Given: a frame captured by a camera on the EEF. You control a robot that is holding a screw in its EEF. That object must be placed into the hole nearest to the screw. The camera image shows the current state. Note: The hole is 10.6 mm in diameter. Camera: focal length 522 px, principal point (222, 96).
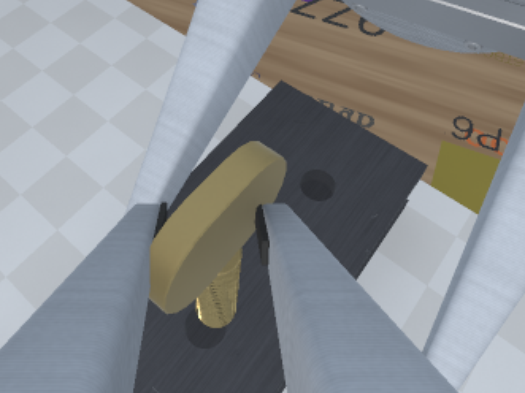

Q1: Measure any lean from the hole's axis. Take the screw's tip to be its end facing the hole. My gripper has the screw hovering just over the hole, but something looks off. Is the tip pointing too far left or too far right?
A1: Too far left.

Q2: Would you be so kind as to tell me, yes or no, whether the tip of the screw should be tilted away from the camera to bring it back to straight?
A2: Yes

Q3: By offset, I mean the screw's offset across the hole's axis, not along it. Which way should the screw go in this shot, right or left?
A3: It should go left.

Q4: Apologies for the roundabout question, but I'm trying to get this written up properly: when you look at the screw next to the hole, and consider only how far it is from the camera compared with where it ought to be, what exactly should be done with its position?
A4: Move it closer to the camera

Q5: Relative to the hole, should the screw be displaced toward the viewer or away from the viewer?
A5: Toward the viewer

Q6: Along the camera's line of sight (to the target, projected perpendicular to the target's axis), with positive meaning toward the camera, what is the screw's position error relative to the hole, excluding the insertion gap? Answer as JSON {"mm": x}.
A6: {"mm": -2.3}
